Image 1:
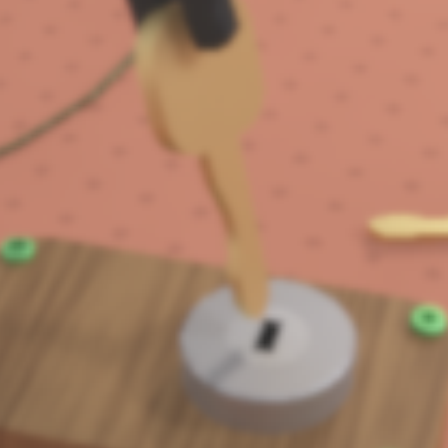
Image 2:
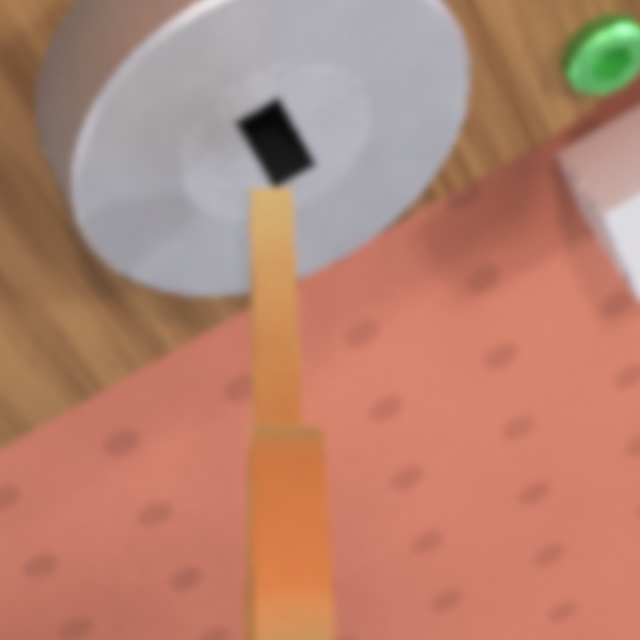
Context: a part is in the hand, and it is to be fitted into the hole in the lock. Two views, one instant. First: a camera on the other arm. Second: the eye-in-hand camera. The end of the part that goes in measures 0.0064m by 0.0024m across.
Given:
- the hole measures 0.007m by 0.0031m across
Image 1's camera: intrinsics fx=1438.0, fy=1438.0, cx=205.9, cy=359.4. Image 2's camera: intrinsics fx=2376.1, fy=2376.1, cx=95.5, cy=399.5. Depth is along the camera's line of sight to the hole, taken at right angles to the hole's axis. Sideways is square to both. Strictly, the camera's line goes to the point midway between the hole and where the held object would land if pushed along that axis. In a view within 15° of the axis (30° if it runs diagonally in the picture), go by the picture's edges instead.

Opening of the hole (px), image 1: (268,335)
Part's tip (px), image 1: (254,316)
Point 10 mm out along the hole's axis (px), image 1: (268,285)
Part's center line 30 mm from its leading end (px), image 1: (212,123)
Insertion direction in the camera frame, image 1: [0.02, 0.71, 0.71]
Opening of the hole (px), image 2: (276,143)
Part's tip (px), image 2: (269,200)
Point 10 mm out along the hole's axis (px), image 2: (338,253)
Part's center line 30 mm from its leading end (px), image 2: (281,557)
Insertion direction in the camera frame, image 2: [-0.31, -0.71, 0.63]
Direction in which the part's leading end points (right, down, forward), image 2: [0.03, -0.66, 0.75]
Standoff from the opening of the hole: 3.6 mm
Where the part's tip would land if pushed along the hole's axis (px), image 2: (247,161)
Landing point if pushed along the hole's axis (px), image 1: (254,334)

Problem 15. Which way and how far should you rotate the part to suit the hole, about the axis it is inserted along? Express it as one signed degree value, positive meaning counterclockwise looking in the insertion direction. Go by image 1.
+24°

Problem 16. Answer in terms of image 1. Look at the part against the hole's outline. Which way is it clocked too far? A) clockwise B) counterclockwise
A

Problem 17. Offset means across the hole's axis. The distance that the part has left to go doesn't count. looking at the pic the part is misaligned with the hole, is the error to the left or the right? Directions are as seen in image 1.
to the left

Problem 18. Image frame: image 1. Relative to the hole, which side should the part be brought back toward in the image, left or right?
Right

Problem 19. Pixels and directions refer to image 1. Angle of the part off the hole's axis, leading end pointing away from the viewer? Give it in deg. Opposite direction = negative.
-18

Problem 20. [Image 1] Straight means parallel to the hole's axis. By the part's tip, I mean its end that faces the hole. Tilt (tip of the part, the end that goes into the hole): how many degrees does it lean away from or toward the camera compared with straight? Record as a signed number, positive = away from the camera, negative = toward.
-18°

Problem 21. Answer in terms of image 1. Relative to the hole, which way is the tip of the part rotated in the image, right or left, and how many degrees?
Right, 11 degrees

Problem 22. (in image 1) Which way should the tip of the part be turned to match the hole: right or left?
Left

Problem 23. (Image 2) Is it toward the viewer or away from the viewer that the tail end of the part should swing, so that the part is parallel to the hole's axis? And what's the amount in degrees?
Away, 15 degrees

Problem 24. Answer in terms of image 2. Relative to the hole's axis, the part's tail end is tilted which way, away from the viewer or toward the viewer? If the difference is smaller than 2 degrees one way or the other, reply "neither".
Toward
